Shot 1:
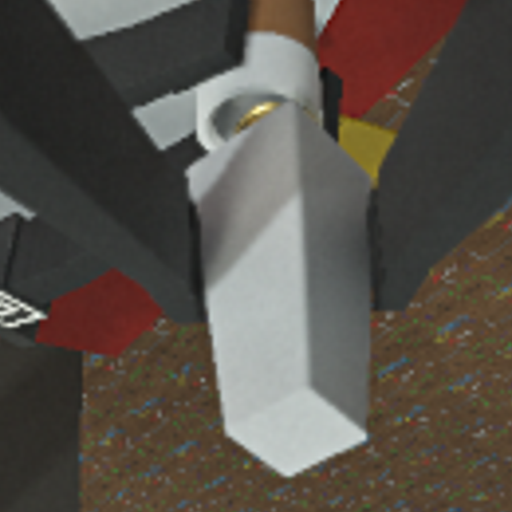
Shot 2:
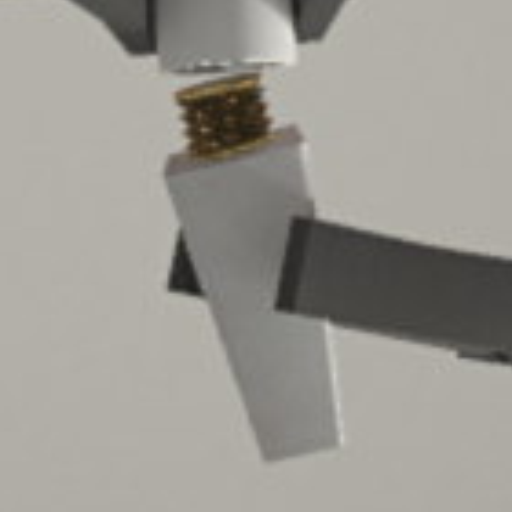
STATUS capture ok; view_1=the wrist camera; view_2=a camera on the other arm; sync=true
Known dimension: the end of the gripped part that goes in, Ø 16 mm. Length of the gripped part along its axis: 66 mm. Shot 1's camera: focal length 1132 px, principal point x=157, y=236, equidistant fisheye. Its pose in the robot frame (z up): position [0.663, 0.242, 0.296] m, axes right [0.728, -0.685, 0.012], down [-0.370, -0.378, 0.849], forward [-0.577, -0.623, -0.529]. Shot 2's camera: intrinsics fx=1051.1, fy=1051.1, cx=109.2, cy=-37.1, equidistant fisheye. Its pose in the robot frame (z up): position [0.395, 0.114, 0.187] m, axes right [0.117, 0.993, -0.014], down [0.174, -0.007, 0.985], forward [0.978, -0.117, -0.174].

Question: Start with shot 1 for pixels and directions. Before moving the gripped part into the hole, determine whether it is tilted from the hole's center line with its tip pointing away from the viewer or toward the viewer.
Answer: away
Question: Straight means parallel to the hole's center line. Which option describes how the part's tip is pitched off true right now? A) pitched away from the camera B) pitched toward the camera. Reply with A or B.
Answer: A
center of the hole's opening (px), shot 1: x=259, y=127
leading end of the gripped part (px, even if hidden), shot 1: x=278, y=136
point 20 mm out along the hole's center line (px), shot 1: x=261, y=219
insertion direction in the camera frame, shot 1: [0.04, -0.82, 0.57]
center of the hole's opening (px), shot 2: x=227, y=68
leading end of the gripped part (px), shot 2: x=216, y=82
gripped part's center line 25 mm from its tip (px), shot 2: x=251, y=224
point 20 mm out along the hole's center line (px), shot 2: x=236, y=189
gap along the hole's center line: 2.0 mm
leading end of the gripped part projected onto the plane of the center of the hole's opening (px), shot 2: x=215, y=70
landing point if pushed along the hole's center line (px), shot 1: x=277, y=127
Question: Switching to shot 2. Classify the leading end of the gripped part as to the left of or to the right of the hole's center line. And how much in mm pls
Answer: 2.0 mm left
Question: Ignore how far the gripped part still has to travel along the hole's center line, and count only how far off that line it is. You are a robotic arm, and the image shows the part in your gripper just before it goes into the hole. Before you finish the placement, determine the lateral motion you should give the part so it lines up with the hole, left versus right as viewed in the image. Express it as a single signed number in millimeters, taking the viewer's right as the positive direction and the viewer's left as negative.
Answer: +2.0 mm
